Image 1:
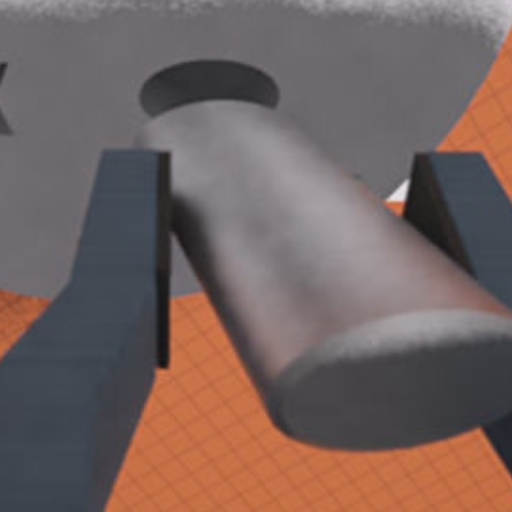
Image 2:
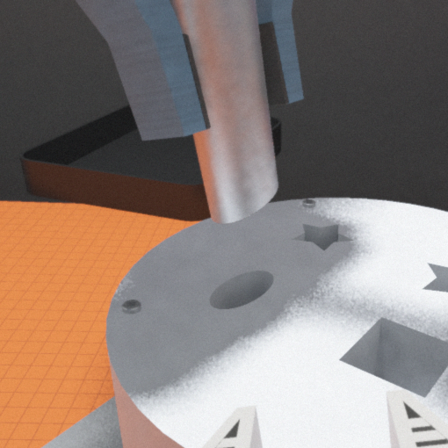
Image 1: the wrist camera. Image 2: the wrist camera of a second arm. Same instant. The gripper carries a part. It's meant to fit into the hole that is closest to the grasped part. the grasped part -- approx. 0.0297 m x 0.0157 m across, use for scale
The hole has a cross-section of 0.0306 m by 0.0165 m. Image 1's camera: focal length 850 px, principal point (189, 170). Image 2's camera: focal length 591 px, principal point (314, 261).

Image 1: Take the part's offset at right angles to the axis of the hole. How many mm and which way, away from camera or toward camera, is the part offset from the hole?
2 mm toward the camera.
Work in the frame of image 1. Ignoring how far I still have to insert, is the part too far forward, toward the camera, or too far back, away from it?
It's too far forward.
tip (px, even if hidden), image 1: (213, 141)
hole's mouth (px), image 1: (209, 96)
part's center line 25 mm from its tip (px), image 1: (255, 192)
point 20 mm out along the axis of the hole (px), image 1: (213, 125)
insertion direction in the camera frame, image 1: [-0.02, -0.36, 0.93]
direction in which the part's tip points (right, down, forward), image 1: [-0.23, -0.34, 0.91]
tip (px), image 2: (246, 202)
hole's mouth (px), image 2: (242, 288)
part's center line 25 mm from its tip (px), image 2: (234, 134)
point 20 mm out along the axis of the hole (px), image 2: (241, 239)
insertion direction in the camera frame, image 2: [-0.04, 0.87, 0.49]
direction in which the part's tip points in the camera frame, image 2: [0.07, 0.76, 0.64]
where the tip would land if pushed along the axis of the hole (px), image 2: (247, 289)
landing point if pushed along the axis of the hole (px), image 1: (207, 89)
